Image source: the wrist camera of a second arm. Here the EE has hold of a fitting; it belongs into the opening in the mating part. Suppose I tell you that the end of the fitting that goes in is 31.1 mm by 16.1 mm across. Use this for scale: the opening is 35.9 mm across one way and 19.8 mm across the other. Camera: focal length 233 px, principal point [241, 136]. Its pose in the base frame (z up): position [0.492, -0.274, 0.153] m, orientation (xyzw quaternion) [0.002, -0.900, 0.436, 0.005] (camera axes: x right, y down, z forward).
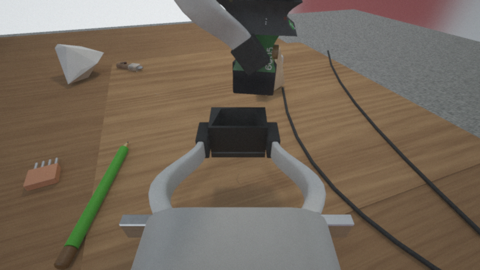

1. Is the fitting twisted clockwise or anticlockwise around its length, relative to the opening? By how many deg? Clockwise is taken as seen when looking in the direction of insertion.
Clockwise, 6°
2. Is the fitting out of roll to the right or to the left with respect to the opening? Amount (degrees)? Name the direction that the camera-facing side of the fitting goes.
Left, 6°
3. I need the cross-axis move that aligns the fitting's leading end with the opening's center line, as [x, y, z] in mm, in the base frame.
[12.0, 32.3, -2.5]
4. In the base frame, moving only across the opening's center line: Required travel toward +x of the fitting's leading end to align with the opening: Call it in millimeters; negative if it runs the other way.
12
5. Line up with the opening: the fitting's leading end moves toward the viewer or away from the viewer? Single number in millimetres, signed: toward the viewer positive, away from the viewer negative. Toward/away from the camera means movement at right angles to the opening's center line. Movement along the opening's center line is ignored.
33
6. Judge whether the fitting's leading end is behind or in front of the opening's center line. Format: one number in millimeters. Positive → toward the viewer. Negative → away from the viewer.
-33
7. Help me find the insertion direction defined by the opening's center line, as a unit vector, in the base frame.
[-0.01, -0.07, -1.00]
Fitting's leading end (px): [253, 89]
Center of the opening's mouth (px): [238, 116]
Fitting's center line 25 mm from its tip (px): [255, 58]
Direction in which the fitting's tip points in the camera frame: [-0.01, 0.75, 0.66]
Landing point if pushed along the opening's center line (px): [253, 92]
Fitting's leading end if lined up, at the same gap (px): [238, 114]
